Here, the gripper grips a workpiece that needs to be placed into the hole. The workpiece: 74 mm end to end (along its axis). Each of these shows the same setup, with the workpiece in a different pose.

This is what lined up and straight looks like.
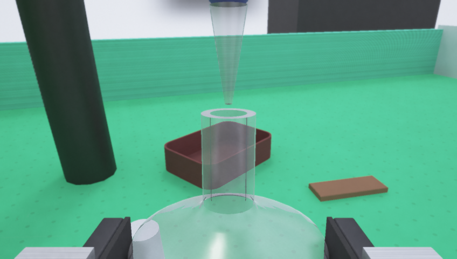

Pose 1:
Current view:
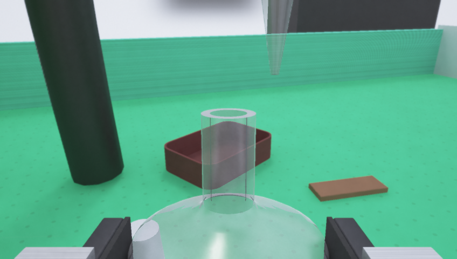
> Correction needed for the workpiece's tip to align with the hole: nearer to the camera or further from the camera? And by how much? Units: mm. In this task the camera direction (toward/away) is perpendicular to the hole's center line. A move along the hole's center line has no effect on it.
7.5 mm further

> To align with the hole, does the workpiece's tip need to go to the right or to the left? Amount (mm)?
12.7 mm left

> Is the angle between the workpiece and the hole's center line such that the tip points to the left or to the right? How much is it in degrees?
0°

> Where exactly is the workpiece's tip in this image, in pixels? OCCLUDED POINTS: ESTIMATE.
[274, 74]

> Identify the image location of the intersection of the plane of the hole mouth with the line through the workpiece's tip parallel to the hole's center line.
[273, 118]

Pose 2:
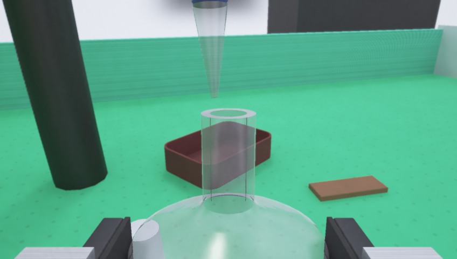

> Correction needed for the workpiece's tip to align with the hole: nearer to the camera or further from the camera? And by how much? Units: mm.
6.1 mm nearer

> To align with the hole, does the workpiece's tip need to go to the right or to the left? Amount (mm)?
4.2 mm right

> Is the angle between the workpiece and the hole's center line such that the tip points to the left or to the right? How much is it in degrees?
2° right

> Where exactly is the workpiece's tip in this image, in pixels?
[214, 97]

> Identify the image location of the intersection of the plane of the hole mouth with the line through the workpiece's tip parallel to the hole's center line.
[214, 109]

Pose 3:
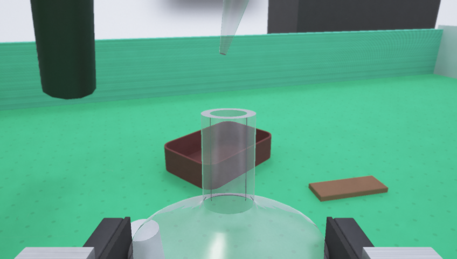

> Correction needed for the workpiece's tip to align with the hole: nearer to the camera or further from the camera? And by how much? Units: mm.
2.4 mm nearer

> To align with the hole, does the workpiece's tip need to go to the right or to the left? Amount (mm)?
1.7 mm right

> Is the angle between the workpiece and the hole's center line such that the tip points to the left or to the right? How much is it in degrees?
14° left

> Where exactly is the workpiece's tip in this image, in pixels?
[222, 53]

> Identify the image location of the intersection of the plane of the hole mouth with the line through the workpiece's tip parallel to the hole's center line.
[222, 111]

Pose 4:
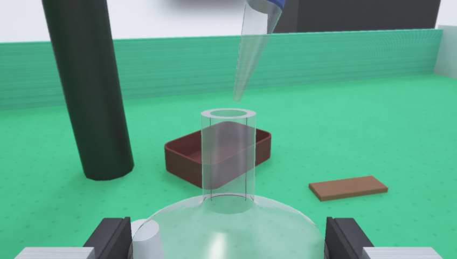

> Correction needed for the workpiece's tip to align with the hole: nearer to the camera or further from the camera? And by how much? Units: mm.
3.6 mm further

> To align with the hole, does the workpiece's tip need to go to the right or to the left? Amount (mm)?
2.2 mm left

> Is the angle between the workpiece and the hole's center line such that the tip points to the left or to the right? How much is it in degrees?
16° left

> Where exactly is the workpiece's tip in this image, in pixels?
[236, 101]

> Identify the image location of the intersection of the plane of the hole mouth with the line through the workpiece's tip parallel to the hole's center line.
[236, 115]
